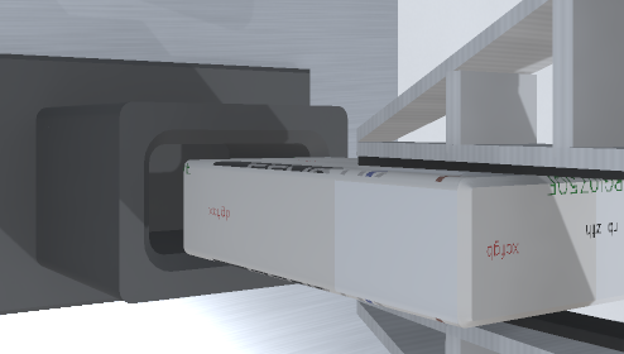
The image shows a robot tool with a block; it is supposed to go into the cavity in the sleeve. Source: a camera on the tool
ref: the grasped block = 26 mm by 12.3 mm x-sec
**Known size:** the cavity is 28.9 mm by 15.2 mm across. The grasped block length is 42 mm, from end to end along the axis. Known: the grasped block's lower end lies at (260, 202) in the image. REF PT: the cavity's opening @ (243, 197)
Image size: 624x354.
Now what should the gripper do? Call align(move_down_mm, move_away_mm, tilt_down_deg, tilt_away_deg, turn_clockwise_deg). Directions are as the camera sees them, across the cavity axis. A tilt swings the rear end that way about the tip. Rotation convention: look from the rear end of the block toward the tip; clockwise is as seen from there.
align(-0.4, 0.2, 0, 0, 0)
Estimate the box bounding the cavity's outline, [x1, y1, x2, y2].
[156, 143, 319, 258]
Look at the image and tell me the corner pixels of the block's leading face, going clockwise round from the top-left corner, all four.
(185, 165), (326, 161), (326, 236), (185, 247)
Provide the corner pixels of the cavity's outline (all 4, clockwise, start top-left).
(157, 144), (319, 143), (319, 243), (156, 258)
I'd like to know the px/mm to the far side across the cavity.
5.6
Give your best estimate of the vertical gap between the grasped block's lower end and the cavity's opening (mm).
4.0
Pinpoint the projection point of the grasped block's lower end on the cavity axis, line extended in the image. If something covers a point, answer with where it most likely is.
(261, 199)
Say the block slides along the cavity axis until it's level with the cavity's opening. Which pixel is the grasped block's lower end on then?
(241, 200)
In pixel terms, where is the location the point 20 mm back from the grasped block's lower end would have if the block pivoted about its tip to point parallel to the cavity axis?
(373, 218)
